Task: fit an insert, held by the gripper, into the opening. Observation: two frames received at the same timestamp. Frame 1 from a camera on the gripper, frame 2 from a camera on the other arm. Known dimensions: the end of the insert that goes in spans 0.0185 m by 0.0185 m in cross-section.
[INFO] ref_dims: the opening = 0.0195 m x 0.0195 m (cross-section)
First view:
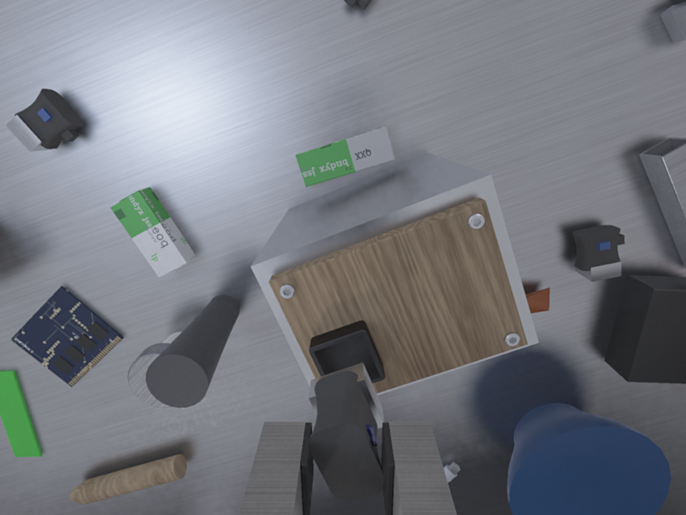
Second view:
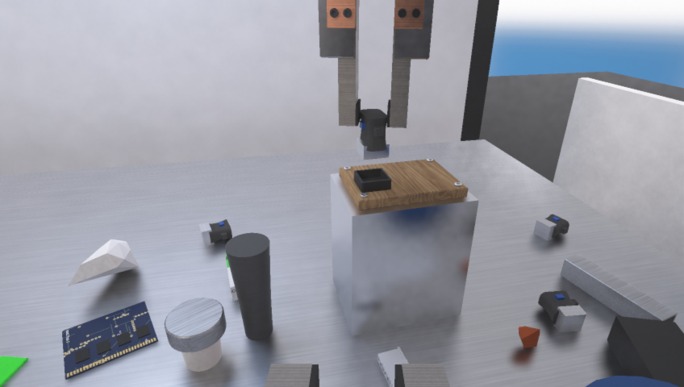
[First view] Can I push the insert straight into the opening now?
Yes. It's lined up and straight, so guide it straight in.

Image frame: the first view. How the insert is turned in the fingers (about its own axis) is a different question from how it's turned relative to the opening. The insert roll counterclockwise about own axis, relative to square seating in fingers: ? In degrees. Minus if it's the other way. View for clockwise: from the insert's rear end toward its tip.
+21
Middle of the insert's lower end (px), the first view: [346, 391]
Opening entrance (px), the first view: [347, 364]
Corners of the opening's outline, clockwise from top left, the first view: [313, 351], [362, 334], [380, 377], [333, 393]
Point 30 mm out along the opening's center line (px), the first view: [347, 421]
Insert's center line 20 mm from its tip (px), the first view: [347, 435]
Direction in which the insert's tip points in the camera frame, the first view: [0.01, -0.30, 0.95]
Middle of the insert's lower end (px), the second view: [372, 154]
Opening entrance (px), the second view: [372, 174]
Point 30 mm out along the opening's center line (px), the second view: [373, 136]
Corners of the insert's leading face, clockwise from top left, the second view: [357, 151], [380, 149], [388, 157], [364, 159]
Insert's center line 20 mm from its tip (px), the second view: [373, 127]
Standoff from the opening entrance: 16.1 mm
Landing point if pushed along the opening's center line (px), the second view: [371, 174]
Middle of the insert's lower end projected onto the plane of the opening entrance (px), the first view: [346, 364]

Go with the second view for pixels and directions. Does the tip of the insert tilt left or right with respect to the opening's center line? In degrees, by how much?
0°
